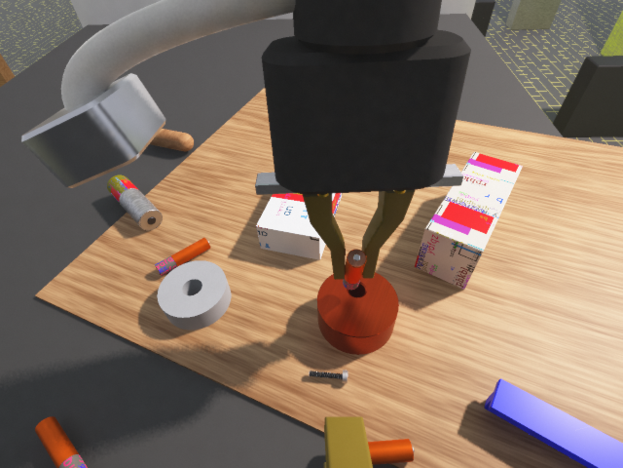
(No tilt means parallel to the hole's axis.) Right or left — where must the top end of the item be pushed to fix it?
It must be pushed to the left.

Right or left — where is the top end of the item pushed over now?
It is pushed over to the right.

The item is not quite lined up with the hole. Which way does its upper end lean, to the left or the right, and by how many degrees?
To the right, 3.0°

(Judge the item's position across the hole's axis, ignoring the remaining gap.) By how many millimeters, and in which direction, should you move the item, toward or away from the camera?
3 mm away from the camera

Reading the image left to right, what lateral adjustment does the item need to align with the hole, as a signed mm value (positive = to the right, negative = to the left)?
+4 mm

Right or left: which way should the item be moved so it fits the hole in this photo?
right

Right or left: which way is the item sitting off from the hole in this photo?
left

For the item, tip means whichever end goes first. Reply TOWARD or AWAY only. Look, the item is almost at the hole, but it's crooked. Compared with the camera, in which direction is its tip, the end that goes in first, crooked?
AWAY
